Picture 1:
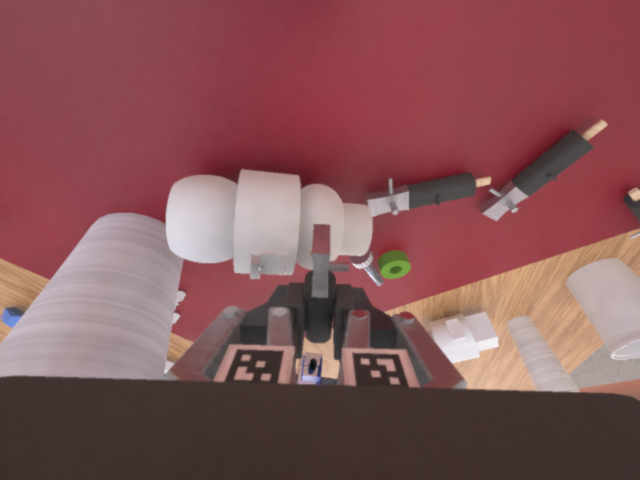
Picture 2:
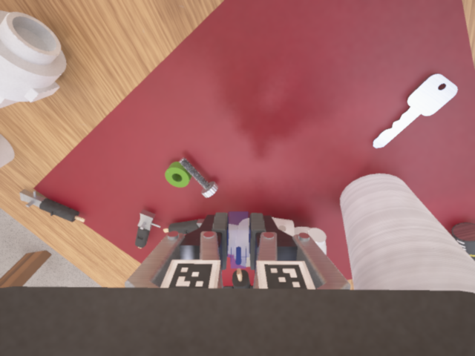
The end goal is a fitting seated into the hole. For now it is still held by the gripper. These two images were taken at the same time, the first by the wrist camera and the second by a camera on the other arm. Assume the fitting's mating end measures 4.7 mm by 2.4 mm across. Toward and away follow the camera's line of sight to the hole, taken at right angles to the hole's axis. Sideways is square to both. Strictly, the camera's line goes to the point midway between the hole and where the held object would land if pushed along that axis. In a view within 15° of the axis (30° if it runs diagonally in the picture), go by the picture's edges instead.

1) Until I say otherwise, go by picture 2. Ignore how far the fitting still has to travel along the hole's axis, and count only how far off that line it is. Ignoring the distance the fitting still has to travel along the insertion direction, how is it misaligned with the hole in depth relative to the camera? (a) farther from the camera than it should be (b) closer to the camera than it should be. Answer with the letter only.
a
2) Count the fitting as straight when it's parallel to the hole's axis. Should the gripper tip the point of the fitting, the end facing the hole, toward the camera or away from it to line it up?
Away from it
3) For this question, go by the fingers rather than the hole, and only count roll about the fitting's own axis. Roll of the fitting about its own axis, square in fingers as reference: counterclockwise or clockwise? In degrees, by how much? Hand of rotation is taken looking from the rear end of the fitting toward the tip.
0 degrees
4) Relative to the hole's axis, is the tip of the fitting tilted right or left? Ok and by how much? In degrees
left, 7 degrees
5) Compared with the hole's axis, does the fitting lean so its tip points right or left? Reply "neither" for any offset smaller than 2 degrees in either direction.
left
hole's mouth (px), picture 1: [313, 364]
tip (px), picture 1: [318, 341]
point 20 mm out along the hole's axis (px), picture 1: [318, 352]
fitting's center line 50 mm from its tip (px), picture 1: [320, 268]
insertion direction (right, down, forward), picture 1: [-0.15, 0.60, 0.79]
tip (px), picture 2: [238, 271]
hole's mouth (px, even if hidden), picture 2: [238, 260]
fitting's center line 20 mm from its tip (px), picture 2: [242, 284]
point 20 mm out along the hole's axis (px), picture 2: [238, 281]
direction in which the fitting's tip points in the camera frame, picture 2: [-0.11, -0.76, -0.64]
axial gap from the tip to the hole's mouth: 16.9 mm
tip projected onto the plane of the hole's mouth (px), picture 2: [238, 253]
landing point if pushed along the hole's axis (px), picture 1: [313, 352]
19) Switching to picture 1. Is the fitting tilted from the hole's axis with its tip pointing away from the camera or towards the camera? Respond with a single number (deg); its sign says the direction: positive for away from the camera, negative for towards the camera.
-7
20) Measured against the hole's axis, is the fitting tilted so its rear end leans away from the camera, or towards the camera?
away
